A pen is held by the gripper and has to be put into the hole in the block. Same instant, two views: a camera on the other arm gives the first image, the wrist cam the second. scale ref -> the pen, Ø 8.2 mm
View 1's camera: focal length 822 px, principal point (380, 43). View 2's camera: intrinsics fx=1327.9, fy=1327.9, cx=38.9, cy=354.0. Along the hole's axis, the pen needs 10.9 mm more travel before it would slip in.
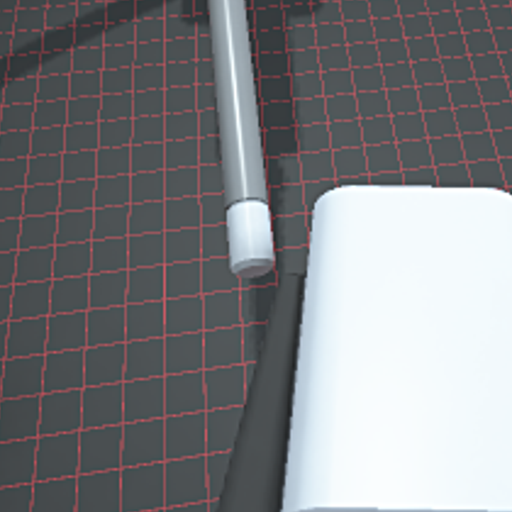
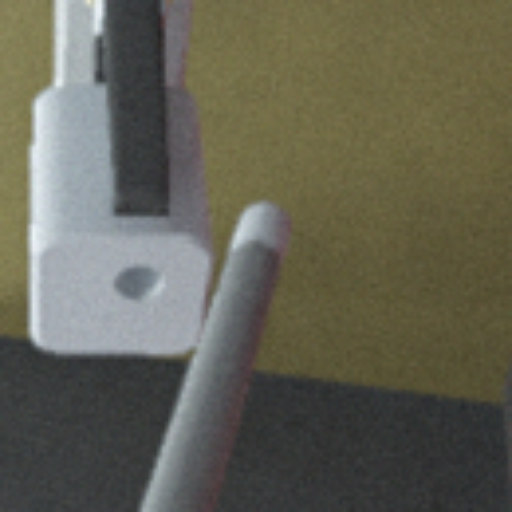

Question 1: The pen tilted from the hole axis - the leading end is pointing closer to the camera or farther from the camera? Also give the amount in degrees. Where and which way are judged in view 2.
Farther, 14°

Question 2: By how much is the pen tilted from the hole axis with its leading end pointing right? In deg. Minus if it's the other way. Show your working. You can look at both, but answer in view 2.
Leading end at (267, 222)
50 mm back along its center line: (211, 404)
If it were straight, that would be at (304, 468)
The difference has a component of 88.1 px left
At about 7.46 px/mm, that's 88.1 / 7.46 = 11.8 mm
Its rear end leans asin(11.8 / 50) = 14° that way, so its leading end points right
=> 14

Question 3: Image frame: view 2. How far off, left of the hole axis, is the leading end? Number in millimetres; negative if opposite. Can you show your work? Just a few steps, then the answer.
Leading end at (267, 222), hole at (138, 283)
Gap along the axis ≈ 10.9 mm
Pushed straight in, it lands at (261, 178)
Its miss has a component of 131.5 px right
Scale that way ≈ 5.75 px/mm
Offset = 131.5 / 5.75 = 22.9 mm
=> -22.9

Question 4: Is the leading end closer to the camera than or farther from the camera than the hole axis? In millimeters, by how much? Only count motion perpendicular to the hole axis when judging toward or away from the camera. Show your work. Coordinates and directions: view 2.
View 2: leading end at (267, 222), hole at (138, 283)
View 1: leading end at (253, 271), hole at (387, 262)
Let g be the gap along the axis, d the offset away from view 2's camera, and s the offset to the right in view 2
s ≈ 22.9 mm
In view 2 it looks -8.7 mm out along the axis: 0.71 g + 0.71 d - 0.05 s = -8.7
In view 1 it looks -25.1 mm across the axis (right is positive): 0.99 d - 0.15 s = -25.1
Solving: g = 11.2 mm, d = -21.9 mm
=> Closer, 21.9 mm

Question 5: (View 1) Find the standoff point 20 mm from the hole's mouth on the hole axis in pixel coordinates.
(389, 168)

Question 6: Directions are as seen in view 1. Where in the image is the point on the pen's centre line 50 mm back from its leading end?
(231, 52)

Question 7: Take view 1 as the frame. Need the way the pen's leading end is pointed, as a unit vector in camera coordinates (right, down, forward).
[0.18, 0.81, -0.55]

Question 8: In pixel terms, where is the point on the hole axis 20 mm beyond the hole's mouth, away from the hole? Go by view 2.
(143, 365)

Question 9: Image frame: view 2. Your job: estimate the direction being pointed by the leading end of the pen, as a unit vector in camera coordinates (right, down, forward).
[0.28, -0.56, 0.78]

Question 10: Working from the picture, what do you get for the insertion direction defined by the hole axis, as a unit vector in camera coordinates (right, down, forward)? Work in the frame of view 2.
[0.01, -0.74, 0.67]

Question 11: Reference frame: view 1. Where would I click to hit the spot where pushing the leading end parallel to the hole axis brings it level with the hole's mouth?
(244, 324)
